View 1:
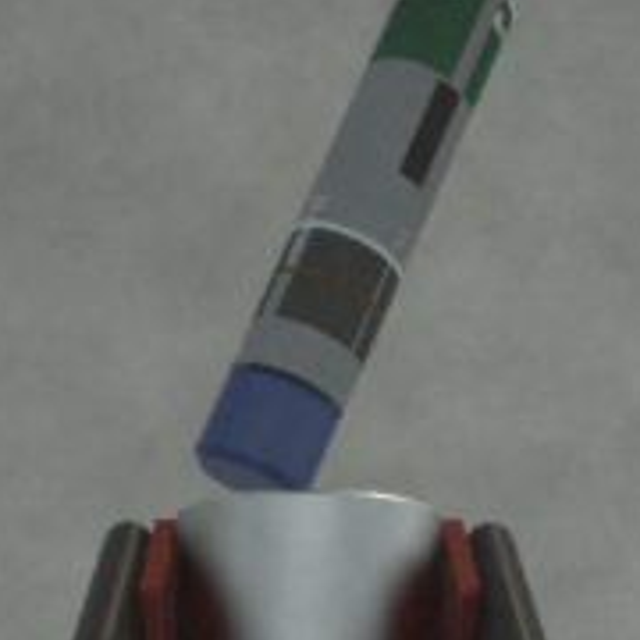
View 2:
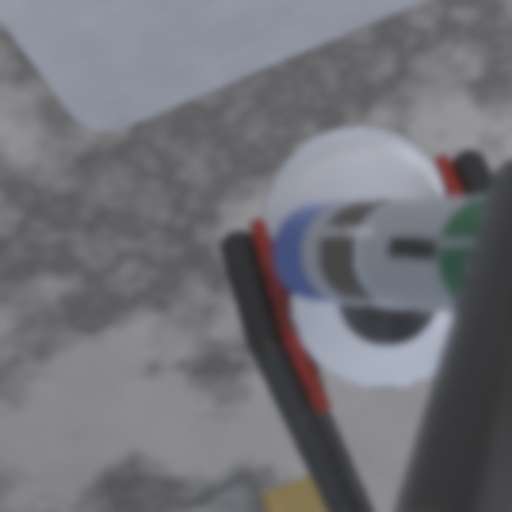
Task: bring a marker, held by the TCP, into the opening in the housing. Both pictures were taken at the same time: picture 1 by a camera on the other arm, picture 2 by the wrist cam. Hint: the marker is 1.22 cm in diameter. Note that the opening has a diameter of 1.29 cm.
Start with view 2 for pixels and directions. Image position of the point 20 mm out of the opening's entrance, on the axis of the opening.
(405, 344)
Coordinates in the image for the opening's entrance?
(389, 298)
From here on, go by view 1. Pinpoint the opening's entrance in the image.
(309, 514)
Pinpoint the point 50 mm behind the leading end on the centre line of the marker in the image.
(431, 62)
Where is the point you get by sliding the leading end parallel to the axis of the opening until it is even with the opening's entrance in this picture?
(246, 531)
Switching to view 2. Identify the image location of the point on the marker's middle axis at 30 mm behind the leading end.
(424, 254)
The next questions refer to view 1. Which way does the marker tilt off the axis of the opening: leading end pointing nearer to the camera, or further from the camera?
Nearer
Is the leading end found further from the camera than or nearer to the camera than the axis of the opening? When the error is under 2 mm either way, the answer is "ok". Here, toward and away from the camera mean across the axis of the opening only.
Further
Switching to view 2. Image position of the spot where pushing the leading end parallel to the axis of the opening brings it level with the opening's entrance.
(315, 242)
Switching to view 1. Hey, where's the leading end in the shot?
(246, 483)
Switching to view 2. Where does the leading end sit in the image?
(317, 251)
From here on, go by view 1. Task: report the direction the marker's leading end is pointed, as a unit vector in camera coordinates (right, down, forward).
[-0.38, 0.90, -0.21]
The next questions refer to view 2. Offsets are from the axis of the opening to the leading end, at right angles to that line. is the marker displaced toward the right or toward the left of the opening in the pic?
toward the left
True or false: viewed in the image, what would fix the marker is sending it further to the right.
True
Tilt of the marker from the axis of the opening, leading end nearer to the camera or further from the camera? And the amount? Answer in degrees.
Further, 7 degrees
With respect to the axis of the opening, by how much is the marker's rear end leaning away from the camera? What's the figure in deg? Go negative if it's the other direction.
-7
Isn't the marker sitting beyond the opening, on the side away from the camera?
No
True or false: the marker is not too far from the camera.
True
